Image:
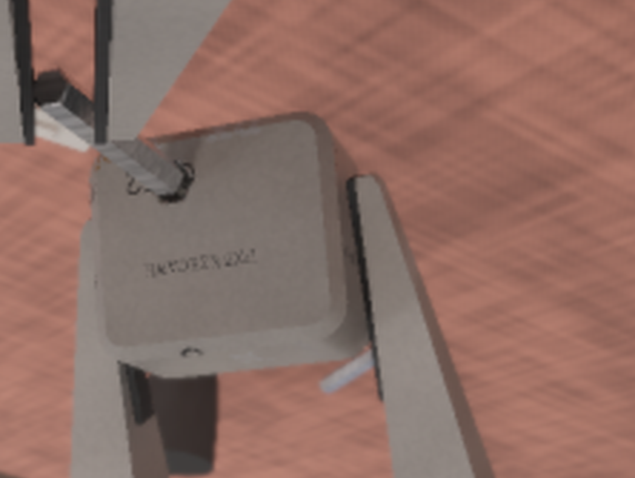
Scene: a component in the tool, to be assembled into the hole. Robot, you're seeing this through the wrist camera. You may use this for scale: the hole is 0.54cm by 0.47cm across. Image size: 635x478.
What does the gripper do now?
It's lined up and straight, so slide it straight in.
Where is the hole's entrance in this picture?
[171, 182]
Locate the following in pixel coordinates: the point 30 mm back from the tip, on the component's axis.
[76, 108]
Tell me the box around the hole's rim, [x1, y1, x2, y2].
[151, 163, 190, 201]
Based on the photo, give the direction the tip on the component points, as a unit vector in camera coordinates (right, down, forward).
[0.39, 0.15, 0.91]
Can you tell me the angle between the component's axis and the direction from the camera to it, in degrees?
24°
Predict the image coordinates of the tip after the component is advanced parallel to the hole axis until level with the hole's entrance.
[171, 182]
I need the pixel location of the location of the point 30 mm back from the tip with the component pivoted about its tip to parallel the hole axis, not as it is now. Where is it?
[75, 107]
